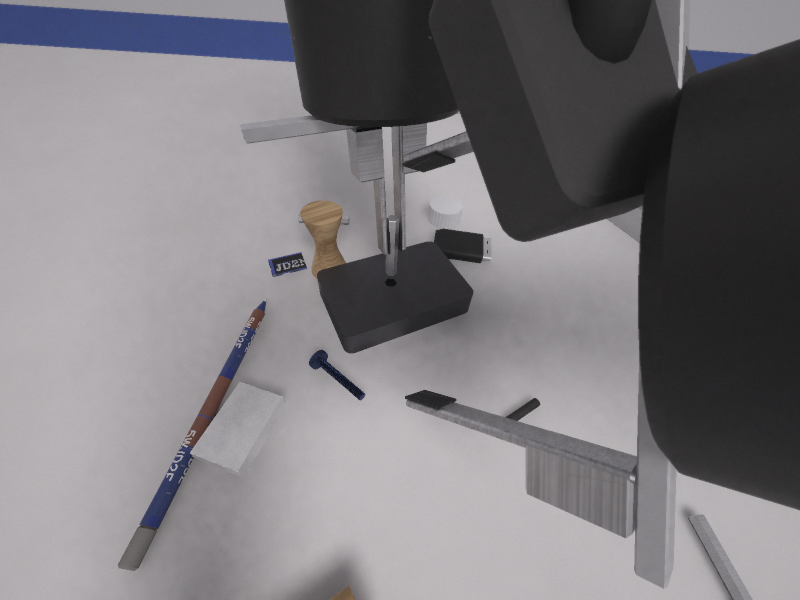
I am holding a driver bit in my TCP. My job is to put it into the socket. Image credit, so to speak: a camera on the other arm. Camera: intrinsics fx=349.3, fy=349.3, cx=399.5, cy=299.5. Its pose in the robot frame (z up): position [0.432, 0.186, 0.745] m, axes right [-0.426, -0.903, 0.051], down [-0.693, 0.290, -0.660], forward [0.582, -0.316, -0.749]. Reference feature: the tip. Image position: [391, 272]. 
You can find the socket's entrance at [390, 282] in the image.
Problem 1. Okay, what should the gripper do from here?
It's lined up and straight, so push it straight in.
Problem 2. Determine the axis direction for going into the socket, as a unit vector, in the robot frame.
[0.00, 0.00, -1.00]
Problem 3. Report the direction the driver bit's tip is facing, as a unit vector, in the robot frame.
[0.00, -0.01, -1.00]
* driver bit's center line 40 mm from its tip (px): [392, 222]
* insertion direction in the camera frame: [-0.05, 0.66, 0.75]
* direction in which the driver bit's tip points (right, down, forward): [-0.04, 0.66, 0.75]
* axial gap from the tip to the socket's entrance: 9 mm
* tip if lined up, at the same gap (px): [391, 272]
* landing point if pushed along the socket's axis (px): [390, 282]
